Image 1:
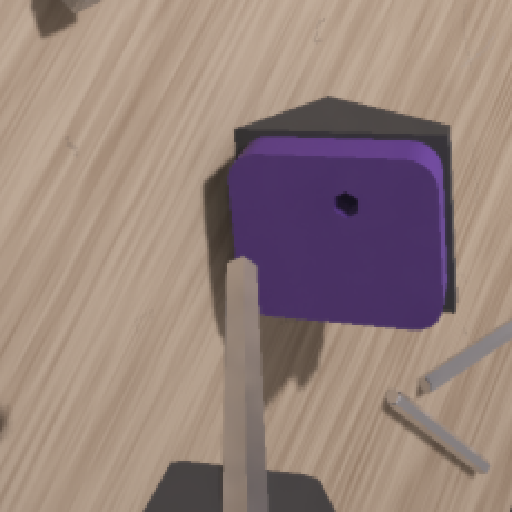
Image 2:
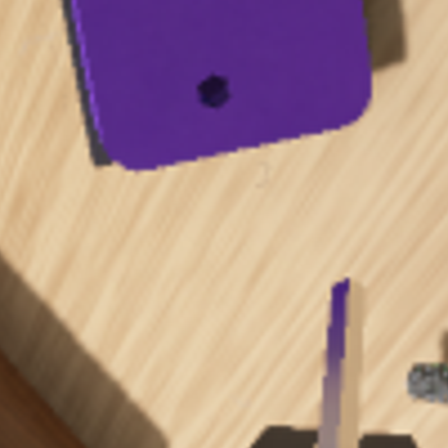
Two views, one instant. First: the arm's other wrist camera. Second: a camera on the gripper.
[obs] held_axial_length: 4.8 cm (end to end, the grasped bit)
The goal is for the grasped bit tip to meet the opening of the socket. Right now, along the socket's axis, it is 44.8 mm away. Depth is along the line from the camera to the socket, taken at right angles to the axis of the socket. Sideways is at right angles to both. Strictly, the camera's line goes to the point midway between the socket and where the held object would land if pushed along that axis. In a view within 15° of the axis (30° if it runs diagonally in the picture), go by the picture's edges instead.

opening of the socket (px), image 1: (346, 205)
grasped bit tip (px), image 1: (241, 271)
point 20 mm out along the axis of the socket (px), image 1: (322, 260)
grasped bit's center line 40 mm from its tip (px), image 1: (243, 508)
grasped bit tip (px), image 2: (348, 293)
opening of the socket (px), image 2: (214, 91)
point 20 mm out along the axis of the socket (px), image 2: (245, 138)
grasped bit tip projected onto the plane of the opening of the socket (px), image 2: (259, 161)
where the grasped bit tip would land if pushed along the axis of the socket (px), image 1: (316, 144)
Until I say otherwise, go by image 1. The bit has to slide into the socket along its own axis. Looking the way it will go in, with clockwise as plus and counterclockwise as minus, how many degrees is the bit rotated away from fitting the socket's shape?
+11°
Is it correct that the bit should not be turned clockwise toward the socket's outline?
Yes
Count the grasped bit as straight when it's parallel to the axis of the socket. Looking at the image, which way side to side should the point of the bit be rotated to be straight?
Right
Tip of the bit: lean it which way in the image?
Right
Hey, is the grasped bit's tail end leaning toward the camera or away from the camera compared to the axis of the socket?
toward
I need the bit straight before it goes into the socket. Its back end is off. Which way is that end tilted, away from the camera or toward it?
Toward the camera.
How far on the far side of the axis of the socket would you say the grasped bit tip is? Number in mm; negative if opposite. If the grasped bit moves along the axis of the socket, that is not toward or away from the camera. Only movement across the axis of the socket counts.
-7.5
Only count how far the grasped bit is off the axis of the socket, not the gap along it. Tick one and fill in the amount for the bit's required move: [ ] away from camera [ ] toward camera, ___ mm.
Away from camera, 7.5 mm
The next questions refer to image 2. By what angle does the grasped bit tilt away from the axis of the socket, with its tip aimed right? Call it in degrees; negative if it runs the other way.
+17
